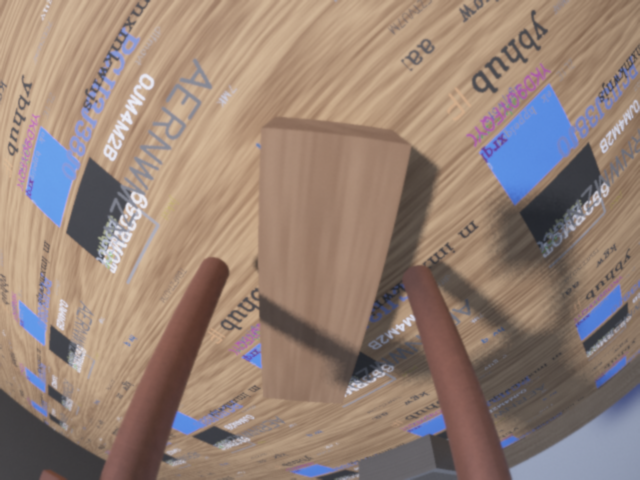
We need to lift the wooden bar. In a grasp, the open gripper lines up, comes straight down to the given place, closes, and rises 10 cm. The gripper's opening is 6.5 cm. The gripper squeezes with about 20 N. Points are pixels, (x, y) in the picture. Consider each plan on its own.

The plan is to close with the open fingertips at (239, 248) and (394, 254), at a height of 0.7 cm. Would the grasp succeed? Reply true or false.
true

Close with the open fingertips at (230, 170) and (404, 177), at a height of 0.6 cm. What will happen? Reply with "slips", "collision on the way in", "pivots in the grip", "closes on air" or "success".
success

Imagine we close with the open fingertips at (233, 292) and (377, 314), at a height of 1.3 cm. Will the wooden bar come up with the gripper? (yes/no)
no

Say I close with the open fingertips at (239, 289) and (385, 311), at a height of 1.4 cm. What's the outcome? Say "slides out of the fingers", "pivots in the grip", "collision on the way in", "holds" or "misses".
slides out of the fingers

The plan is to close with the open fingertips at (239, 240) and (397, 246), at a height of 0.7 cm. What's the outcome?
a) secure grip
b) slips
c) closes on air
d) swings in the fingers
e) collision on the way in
a

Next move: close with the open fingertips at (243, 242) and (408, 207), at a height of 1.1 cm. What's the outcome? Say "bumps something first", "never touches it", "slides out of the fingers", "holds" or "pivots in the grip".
holds
